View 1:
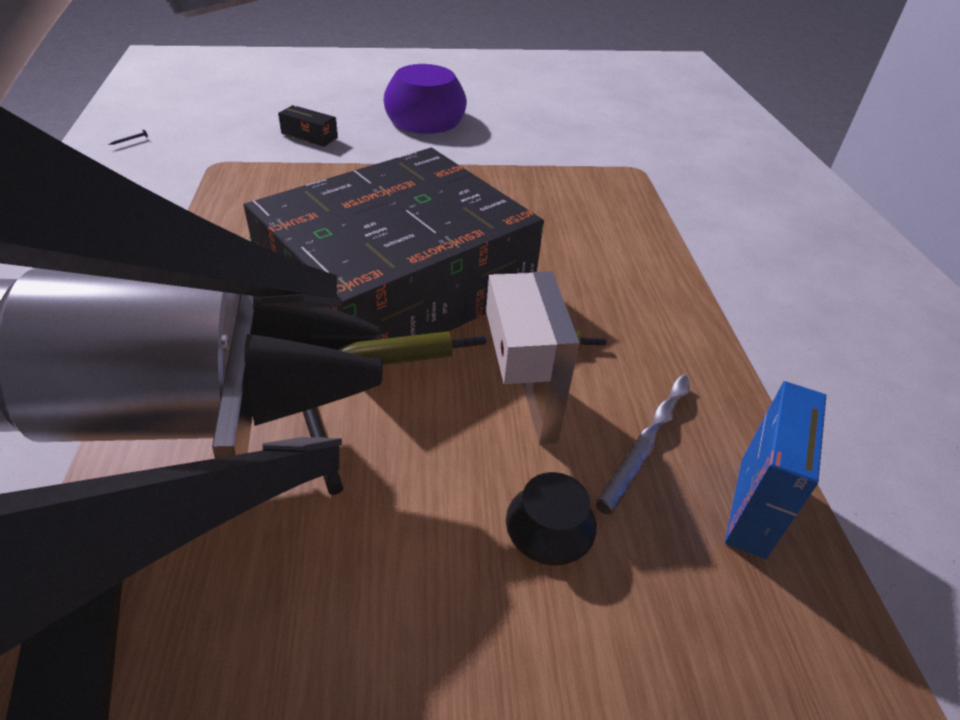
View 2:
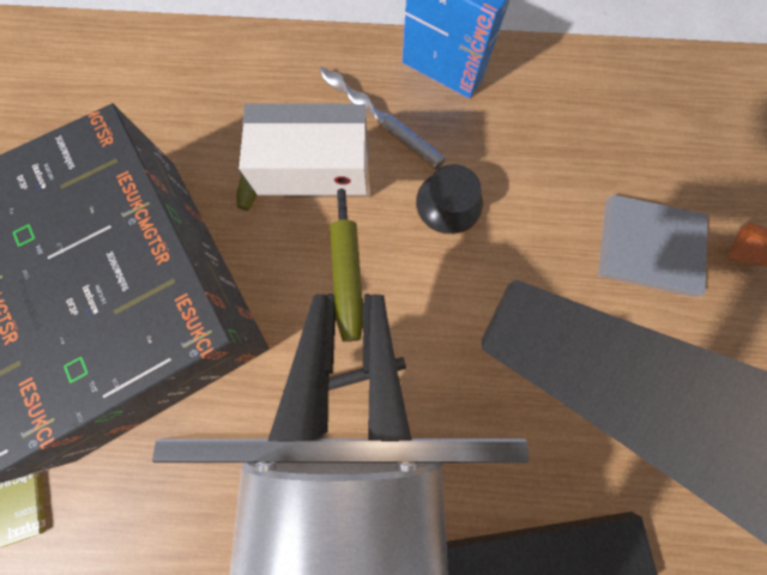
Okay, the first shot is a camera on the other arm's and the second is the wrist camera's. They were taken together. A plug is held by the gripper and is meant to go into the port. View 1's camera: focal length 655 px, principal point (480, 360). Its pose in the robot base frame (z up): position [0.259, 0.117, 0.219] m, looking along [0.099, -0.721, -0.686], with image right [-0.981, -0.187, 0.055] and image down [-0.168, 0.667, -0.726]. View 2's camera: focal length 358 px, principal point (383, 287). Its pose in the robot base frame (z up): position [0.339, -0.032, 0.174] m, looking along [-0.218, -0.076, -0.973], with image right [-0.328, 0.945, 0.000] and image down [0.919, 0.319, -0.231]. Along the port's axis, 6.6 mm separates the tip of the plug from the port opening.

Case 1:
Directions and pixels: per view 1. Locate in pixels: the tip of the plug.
(486, 339)

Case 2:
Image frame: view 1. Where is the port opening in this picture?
(502, 348)

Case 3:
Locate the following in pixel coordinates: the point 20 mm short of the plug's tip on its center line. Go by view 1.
(434, 346)

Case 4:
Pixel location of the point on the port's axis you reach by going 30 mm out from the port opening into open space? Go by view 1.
(424, 352)

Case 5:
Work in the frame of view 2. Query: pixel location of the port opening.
(342, 180)

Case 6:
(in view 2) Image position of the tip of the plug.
(341, 189)

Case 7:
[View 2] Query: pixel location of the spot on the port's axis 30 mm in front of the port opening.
(340, 255)

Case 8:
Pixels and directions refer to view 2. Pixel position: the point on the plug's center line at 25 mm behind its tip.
(345, 254)

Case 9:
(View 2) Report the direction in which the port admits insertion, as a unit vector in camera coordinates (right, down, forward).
[0.00, -0.97, 0.23]

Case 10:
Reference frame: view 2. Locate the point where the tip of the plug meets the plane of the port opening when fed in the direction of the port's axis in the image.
(341, 173)

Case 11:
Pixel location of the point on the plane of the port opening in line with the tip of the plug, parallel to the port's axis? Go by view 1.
(503, 339)

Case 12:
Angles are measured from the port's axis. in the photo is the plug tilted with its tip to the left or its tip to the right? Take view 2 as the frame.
left

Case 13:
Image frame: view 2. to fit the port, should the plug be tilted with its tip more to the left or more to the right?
right

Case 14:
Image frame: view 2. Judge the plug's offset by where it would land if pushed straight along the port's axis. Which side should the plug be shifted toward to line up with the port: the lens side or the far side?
the far side

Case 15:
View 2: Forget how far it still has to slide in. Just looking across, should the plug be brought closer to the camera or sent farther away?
farther away

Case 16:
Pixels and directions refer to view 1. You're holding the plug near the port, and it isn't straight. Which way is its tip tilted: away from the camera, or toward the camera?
away

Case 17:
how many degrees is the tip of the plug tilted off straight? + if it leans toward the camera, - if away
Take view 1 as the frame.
-3.7°

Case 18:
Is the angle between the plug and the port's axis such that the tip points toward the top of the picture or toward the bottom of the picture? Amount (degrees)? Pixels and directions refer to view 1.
3.5° up

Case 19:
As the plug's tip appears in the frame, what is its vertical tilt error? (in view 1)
Tip tilted up
